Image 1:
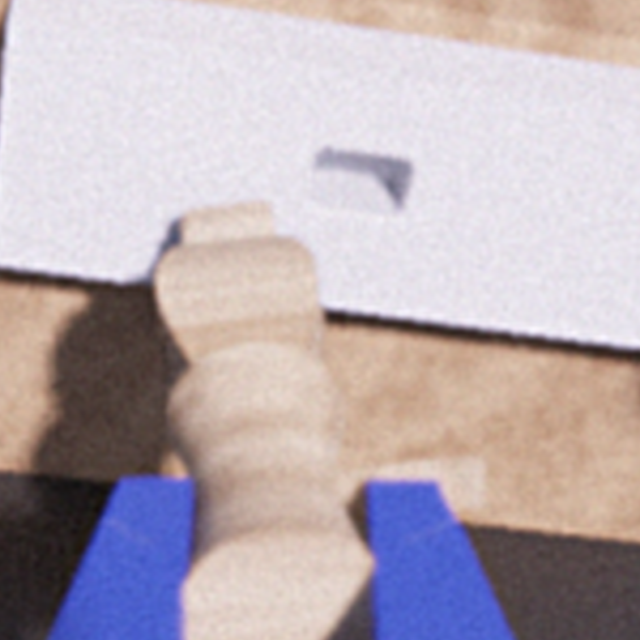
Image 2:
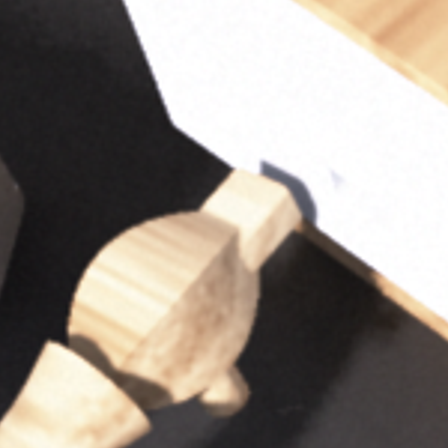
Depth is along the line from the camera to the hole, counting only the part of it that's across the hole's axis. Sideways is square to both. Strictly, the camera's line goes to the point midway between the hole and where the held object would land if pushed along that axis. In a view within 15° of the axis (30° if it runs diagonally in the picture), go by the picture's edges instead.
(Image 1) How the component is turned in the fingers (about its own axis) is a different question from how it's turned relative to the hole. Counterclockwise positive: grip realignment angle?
-5°
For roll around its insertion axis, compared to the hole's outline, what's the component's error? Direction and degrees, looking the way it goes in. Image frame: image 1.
Counterclockwise 15°
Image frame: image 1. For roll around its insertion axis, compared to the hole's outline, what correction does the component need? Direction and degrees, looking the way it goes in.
Clockwise 15°
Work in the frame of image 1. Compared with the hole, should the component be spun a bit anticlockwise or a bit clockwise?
clockwise
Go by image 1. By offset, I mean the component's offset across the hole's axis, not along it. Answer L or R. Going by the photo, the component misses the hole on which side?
L
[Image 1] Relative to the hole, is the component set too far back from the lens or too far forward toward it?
Too far back from the lens, 1.1 mm.
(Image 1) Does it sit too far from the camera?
Yes.
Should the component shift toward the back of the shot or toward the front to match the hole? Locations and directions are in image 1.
Toward the front
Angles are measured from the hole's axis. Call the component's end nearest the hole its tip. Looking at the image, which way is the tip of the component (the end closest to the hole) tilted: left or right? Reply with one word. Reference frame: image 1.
left
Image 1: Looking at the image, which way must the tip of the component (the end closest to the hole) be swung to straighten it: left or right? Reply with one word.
right
